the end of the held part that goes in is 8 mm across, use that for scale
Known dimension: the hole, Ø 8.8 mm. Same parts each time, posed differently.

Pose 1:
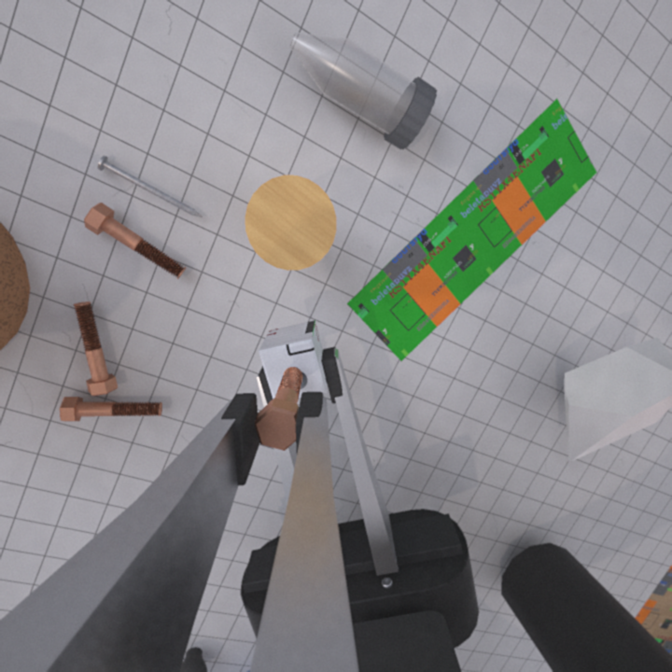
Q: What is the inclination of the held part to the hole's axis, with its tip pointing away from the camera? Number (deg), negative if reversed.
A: 4
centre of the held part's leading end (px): (293, 375)

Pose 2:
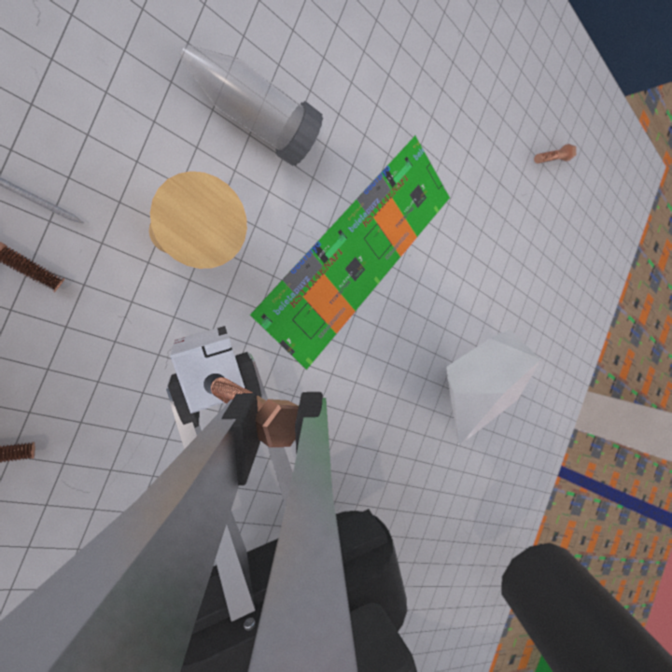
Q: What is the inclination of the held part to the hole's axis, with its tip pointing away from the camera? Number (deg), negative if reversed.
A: 0
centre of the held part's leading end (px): (220, 387)

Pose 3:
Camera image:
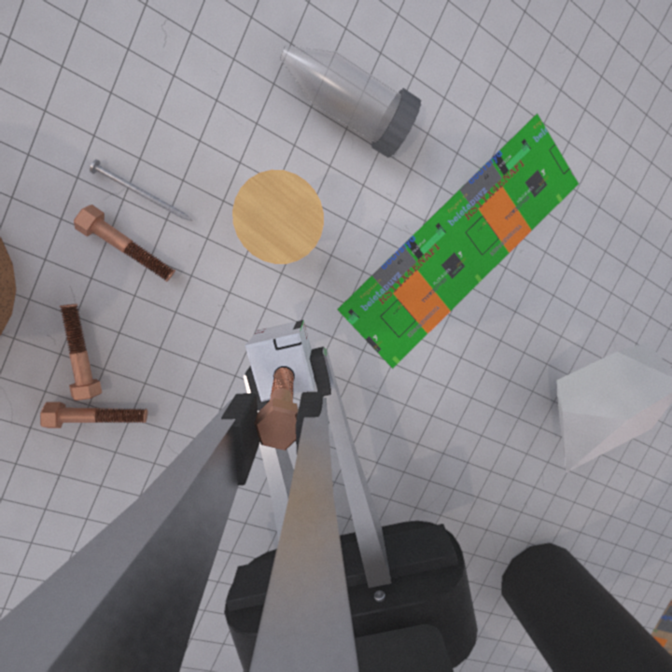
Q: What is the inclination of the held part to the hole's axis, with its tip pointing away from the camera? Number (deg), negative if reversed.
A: 2
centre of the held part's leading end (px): (283, 376)
